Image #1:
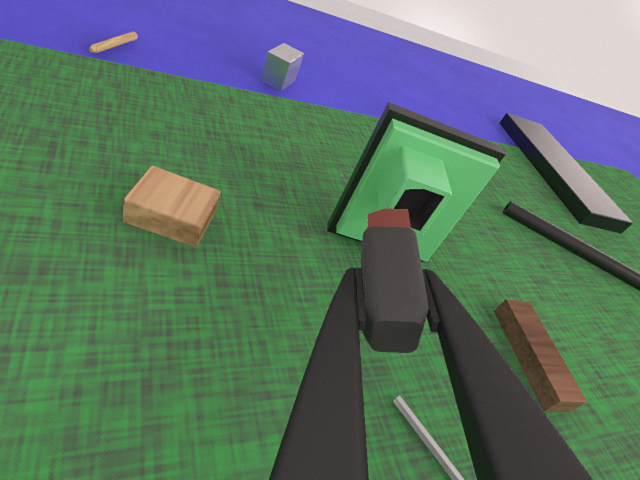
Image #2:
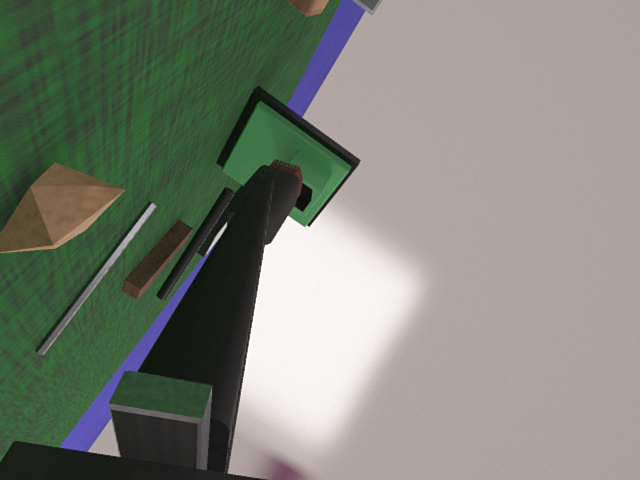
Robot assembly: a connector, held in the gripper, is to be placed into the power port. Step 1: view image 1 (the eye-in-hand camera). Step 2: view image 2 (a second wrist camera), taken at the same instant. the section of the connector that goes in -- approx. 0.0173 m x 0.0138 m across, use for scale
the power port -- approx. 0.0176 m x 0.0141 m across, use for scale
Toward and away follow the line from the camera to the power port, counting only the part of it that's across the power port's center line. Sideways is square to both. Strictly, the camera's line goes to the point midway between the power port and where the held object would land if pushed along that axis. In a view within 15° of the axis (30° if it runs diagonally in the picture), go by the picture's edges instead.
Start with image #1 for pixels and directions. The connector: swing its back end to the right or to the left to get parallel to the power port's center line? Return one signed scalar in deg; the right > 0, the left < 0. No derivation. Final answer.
-0.2

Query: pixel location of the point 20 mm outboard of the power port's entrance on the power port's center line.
(421, 245)

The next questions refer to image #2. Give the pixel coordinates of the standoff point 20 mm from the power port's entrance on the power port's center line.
(281, 212)

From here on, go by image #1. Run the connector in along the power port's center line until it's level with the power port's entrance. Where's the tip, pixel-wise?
(384, 218)

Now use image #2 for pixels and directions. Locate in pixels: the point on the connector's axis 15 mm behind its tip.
(274, 190)

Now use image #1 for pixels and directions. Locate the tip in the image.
(385, 227)

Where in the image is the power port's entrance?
(414, 208)

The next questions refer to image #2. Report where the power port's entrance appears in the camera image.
(295, 192)

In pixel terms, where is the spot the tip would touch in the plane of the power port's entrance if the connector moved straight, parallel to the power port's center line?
(288, 170)

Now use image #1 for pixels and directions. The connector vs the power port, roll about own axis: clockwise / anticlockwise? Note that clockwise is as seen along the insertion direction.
Anticlockwise

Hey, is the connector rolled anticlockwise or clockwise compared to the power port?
Anticlockwise

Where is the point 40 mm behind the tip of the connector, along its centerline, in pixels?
(393, 314)

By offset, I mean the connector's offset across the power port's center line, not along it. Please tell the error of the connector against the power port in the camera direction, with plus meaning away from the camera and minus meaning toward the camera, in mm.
+3 mm

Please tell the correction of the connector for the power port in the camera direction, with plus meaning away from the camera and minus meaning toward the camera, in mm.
-3 mm

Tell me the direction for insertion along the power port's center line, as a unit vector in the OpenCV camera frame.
[0.06, -0.66, 0.75]

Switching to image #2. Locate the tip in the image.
(285, 175)

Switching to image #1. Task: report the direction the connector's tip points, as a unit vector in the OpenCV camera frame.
[0.06, -0.67, 0.74]

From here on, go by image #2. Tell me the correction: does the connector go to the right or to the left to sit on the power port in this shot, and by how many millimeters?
To the right, 8 millimeters

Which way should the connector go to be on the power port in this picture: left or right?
right
